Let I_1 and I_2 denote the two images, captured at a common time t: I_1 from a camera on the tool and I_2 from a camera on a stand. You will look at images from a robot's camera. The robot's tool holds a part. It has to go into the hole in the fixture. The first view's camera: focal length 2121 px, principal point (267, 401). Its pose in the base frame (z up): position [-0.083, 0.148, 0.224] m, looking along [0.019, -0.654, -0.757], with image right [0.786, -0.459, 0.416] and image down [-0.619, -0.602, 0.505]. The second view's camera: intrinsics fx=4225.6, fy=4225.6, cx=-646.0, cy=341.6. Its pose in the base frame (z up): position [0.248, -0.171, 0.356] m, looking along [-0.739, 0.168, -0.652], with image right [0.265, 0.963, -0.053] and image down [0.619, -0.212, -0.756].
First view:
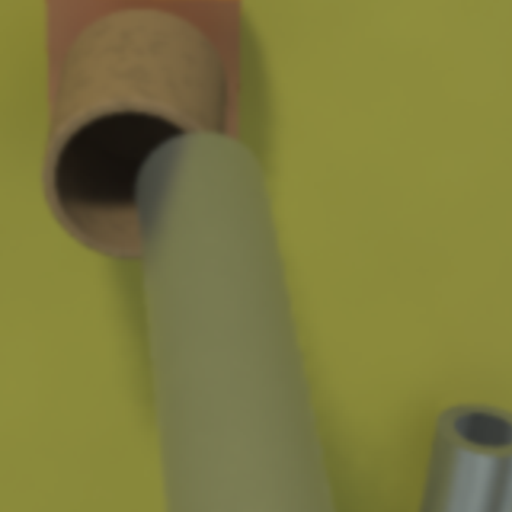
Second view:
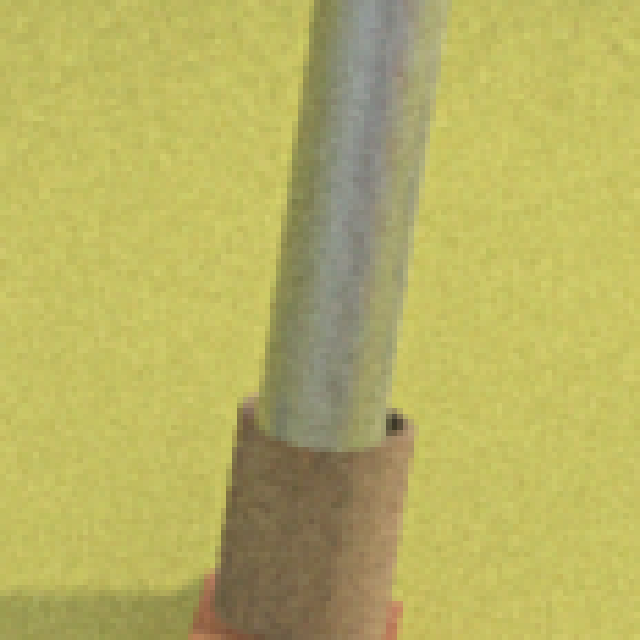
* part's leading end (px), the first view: (201, 191)
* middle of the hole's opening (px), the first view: (132, 182)
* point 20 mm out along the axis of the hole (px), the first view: (121, 271)
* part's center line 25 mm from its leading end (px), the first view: (218, 305)
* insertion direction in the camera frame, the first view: [0.00, -0.54, 0.84]
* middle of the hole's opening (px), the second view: (327, 414)
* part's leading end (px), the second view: (319, 425)
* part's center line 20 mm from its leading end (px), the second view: (343, 260)
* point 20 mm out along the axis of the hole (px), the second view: (352, 247)
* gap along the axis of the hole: 1 mm
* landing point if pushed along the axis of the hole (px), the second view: (318, 432)
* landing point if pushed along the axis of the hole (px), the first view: (201, 187)
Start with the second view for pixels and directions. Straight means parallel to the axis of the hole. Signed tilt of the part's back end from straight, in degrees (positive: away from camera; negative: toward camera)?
-6°
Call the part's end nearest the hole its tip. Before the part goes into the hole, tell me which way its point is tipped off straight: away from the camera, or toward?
Away
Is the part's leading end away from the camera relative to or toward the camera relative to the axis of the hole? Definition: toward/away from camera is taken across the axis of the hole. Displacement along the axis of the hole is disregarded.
toward
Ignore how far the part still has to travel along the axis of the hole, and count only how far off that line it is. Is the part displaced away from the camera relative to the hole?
No
